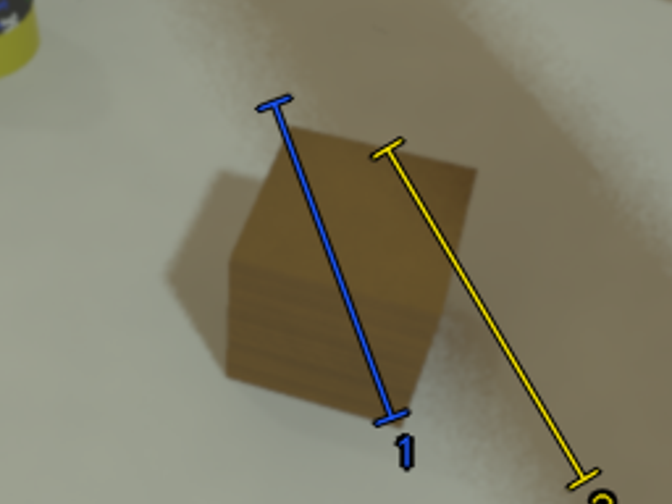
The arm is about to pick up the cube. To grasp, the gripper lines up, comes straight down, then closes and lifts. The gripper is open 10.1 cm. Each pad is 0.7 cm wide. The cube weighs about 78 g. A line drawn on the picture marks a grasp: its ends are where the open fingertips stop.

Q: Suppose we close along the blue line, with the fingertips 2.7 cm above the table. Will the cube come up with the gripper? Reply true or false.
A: true
